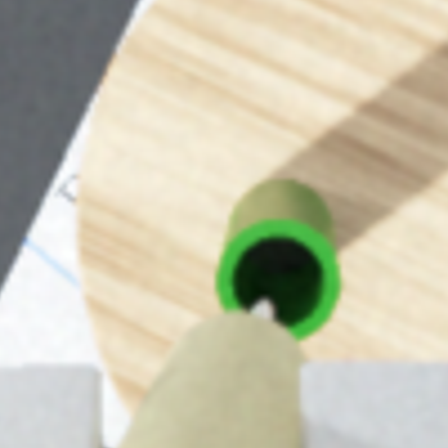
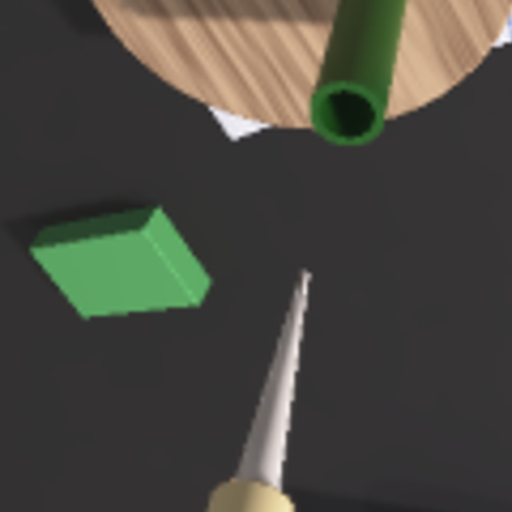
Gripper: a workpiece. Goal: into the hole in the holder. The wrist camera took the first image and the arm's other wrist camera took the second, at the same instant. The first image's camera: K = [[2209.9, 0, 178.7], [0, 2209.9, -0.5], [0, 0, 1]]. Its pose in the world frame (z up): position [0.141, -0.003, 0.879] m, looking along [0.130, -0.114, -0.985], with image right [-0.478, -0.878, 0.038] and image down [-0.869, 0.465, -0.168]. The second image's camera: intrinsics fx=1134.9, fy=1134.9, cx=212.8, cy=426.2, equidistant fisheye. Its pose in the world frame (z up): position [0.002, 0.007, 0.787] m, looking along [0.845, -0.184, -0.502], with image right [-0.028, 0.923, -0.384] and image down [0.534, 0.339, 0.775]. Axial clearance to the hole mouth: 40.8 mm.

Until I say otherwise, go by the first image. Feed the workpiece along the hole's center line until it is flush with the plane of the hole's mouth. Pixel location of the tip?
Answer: [268, 251]
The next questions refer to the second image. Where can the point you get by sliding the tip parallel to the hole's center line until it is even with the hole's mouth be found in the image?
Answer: [340, 129]
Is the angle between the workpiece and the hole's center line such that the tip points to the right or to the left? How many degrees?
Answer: left, 1°
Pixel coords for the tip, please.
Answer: [304, 273]
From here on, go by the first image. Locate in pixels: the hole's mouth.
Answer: [278, 282]
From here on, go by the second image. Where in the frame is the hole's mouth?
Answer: [346, 114]
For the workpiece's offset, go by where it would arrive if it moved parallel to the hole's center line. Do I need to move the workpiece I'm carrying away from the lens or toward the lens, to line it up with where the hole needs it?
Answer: I need to move it toward the lens.
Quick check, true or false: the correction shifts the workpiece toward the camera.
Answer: True
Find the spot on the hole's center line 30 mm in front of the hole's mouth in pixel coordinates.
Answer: [322, 215]
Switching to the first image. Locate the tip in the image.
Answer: [263, 308]
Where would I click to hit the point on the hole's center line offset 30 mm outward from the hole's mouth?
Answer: [276, 326]
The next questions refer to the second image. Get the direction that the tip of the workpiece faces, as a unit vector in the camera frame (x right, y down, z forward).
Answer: [0.21, -0.78, 0.60]
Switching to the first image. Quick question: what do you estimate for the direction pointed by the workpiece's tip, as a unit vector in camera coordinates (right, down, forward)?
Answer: [0.08, 0.01, 1.00]
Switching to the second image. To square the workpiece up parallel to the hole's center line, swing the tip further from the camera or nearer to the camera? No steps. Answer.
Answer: further
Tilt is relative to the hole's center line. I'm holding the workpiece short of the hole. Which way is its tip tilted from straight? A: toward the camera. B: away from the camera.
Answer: A
